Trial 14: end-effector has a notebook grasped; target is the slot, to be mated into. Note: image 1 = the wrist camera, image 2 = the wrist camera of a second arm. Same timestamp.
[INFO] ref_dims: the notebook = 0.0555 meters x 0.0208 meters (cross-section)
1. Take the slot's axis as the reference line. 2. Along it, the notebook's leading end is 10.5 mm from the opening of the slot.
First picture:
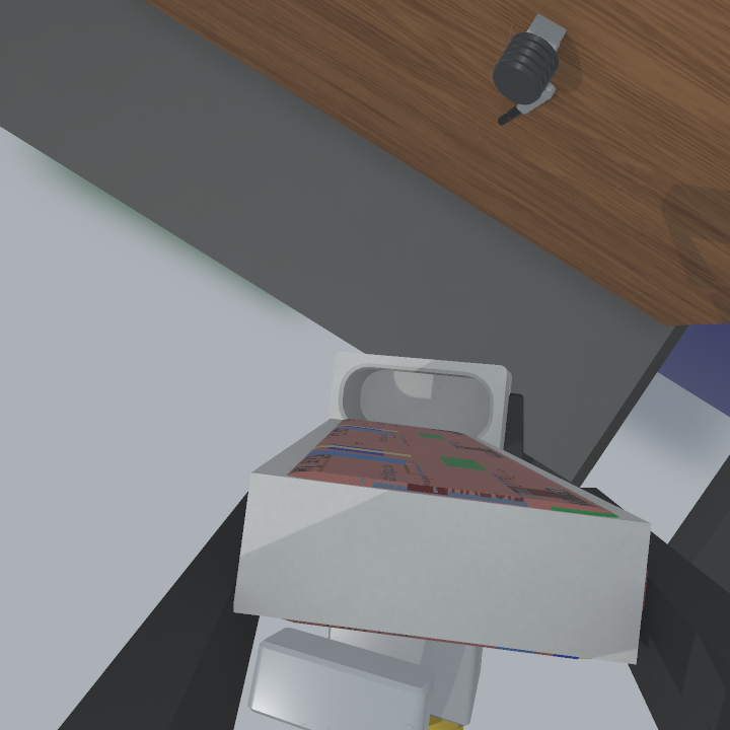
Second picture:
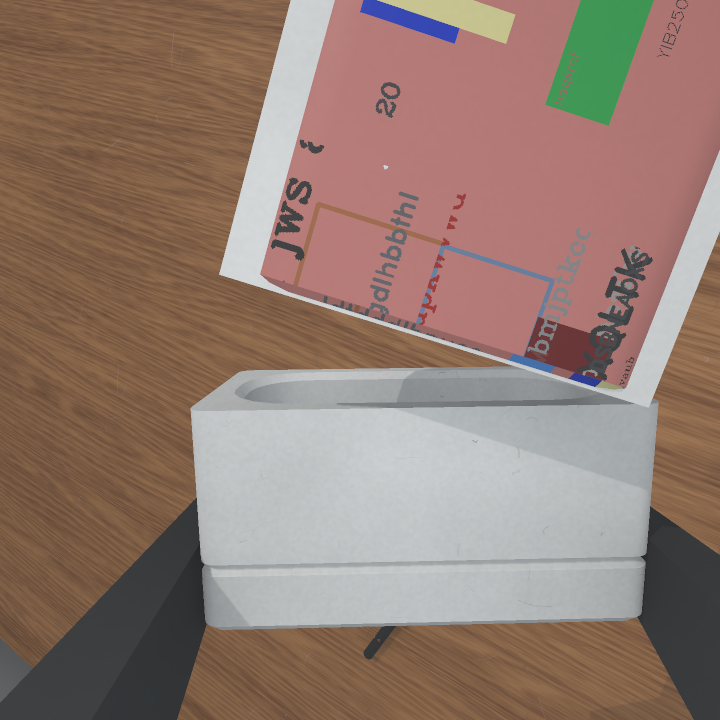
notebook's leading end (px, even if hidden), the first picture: [401, 452]
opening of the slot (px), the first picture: [412, 402]
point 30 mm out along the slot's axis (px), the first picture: [391, 402]
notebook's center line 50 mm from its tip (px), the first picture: [410, 475]
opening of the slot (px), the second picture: [414, 384]
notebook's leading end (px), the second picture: [432, 336]
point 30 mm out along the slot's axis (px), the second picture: [415, 209]
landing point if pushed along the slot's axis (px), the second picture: [432, 409]
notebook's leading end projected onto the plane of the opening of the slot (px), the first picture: [408, 450]
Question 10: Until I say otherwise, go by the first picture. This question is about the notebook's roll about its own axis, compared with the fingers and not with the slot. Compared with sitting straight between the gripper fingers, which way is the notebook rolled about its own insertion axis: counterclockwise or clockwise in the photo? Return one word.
clockwise
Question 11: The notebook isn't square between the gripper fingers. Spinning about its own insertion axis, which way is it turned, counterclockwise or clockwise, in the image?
clockwise
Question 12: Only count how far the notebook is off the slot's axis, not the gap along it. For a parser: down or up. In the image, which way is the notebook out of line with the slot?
down
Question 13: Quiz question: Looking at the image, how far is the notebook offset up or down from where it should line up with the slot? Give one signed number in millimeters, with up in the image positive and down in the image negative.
-18.8 mm
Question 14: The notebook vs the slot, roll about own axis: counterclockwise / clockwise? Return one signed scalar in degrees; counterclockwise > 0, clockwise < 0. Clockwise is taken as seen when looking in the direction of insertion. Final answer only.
-1
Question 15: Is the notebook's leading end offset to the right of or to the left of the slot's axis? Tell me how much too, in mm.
left, 1.6 mm
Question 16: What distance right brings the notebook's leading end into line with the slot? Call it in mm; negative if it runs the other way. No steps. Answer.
+1.6
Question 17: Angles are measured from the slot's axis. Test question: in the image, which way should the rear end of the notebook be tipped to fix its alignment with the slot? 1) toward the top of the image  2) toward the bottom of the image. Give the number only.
1
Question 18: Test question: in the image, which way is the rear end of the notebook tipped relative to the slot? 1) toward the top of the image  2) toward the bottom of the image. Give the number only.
2
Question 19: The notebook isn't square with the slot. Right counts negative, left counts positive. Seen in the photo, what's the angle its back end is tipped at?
-18°
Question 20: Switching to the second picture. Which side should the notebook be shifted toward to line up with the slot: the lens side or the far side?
the far side
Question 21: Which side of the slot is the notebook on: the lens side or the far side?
the lens side
